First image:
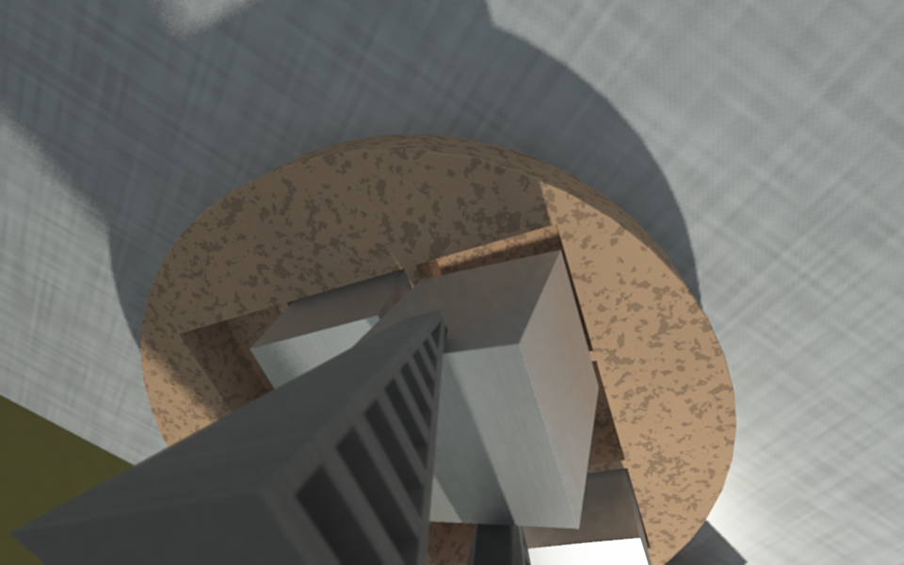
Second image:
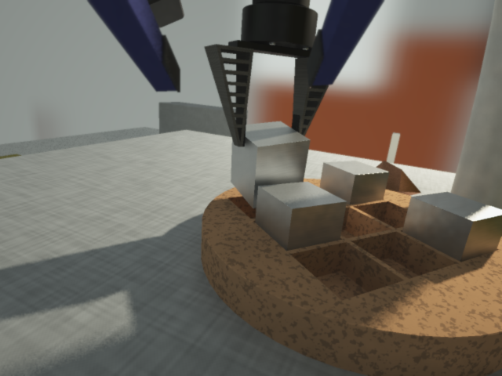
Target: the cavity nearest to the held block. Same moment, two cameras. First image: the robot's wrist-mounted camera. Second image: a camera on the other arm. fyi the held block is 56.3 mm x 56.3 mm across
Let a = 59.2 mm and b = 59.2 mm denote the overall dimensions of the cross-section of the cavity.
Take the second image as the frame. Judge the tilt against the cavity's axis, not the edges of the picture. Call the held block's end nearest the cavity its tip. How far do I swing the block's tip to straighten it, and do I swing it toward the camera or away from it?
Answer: 12°, toward the camera

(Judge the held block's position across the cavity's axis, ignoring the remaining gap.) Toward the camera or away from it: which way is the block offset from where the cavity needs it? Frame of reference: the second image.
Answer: Away

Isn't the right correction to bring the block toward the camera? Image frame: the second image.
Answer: Yes

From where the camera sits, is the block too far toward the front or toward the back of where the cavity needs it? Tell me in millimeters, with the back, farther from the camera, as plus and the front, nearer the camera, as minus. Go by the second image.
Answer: +2 mm
